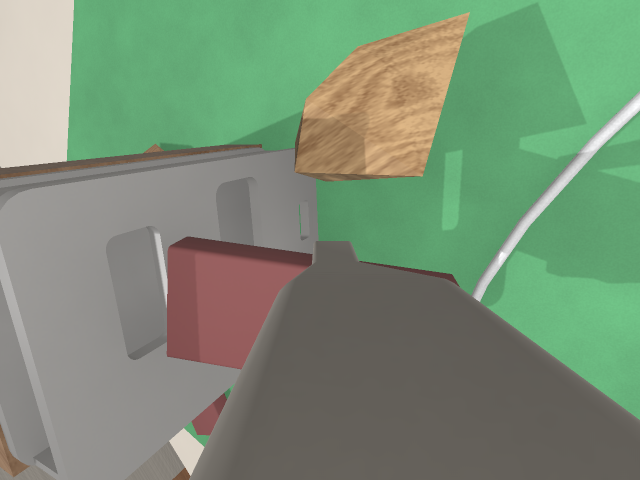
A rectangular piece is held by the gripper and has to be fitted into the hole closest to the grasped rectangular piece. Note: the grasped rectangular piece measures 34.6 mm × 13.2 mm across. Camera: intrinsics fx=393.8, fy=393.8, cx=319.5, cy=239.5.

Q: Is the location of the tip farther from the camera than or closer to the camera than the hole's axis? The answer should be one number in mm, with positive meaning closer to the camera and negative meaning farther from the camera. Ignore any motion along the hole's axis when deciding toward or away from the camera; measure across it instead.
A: -3
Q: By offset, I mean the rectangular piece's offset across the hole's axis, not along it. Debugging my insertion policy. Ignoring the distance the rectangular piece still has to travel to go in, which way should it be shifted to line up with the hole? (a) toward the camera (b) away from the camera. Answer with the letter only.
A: a
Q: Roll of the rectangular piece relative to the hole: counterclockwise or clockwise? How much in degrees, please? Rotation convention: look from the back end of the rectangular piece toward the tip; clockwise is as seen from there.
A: 4° clockwise
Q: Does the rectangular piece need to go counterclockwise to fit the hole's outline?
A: Yes
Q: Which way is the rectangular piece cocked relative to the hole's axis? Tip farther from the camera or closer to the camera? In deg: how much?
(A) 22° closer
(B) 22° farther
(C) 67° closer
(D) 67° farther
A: A
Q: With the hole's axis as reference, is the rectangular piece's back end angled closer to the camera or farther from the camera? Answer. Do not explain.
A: Farther
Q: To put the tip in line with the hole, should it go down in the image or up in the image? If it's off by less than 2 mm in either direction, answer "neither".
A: neither
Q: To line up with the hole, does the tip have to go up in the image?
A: No
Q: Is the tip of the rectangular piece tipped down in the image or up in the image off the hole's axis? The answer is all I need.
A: Down
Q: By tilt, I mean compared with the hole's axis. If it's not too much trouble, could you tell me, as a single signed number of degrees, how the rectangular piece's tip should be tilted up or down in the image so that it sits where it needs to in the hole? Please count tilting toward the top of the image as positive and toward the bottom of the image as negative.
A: +5°
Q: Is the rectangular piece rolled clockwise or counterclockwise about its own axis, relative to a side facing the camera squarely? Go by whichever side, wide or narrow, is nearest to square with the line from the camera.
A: Counterclockwise
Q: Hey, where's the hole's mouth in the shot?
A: (144, 292)
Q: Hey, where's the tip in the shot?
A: (178, 296)
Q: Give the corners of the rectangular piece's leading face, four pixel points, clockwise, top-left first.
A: (167, 246), (189, 235), (186, 336), (166, 358)
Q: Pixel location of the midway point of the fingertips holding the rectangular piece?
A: (332, 316)
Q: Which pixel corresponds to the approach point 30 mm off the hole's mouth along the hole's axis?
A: (218, 311)
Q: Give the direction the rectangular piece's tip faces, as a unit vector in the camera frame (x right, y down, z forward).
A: [-0.99, -0.14, 0.09]
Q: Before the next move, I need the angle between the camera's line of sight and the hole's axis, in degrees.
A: 40
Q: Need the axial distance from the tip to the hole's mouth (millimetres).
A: 11
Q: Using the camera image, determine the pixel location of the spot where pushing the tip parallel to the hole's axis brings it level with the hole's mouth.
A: (153, 290)
